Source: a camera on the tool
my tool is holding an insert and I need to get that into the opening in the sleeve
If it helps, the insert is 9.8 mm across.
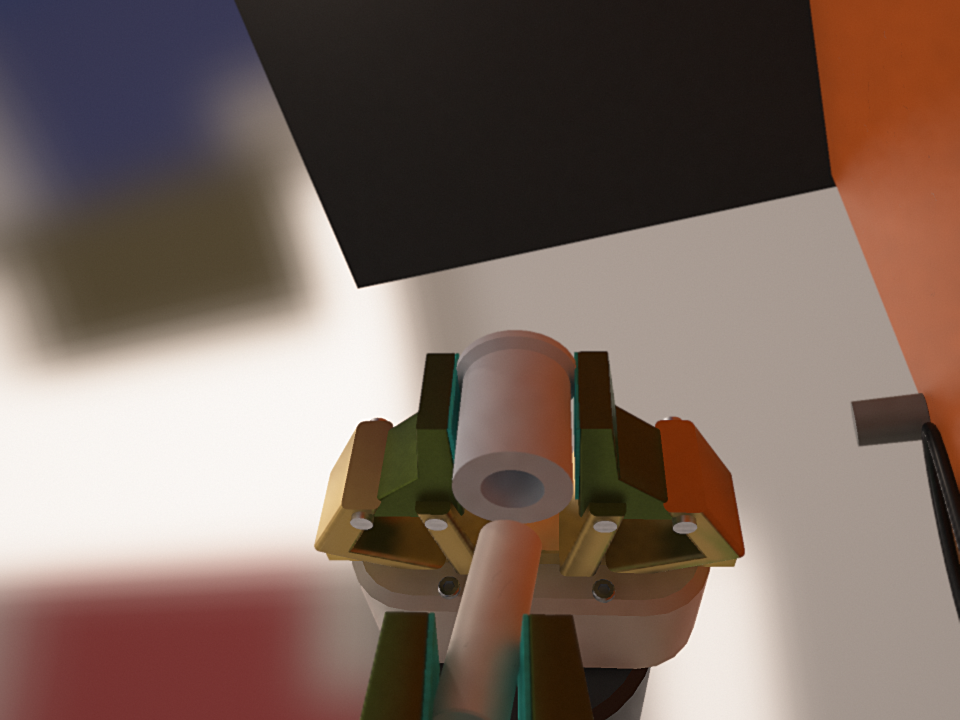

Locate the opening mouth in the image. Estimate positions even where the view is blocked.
x=512, y=489
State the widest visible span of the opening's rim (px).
64
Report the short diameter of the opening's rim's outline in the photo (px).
38
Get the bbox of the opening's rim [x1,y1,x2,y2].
[480, 469, 544, 508]
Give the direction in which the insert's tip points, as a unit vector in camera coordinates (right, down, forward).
[0.21, -0.57, 0.79]
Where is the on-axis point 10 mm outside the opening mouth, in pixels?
x=510, y=542
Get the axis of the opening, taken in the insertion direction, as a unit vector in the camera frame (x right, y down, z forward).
[0.06, -0.70, 0.71]
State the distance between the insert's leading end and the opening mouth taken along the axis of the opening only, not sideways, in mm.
10.9
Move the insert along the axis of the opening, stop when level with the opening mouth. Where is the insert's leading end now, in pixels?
x=512, y=484
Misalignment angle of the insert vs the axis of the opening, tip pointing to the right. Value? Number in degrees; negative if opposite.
8
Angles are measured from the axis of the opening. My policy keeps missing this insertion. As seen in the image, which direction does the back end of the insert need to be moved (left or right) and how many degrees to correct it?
Right, 8 degrees
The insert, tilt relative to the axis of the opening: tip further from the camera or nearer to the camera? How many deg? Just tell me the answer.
9 degrees further
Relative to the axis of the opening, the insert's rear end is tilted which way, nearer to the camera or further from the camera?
nearer
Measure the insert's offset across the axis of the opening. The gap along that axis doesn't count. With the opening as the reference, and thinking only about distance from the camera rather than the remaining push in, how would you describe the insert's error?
Closer to the camera than the target
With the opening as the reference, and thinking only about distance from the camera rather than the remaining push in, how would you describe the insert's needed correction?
Further from the camera
